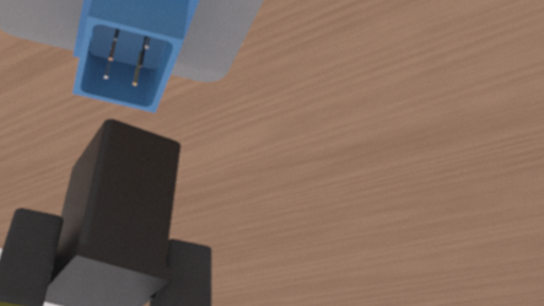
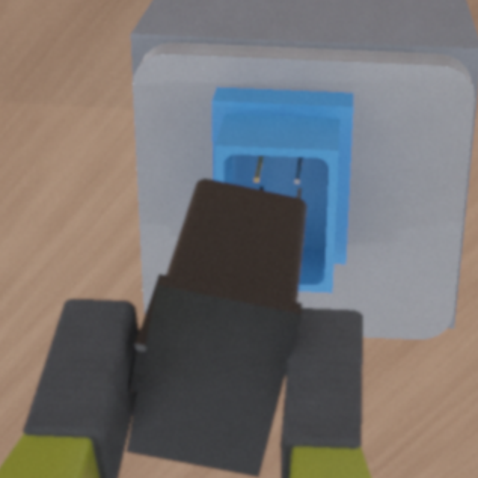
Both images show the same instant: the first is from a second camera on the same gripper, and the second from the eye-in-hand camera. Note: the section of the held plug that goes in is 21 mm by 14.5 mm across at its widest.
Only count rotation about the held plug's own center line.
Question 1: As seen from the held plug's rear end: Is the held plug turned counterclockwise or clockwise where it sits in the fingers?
Clockwise

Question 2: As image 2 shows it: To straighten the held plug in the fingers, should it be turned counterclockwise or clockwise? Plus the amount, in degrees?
Counterclockwise, 11°

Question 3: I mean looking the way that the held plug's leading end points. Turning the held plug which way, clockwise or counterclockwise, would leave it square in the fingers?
Counterclockwise
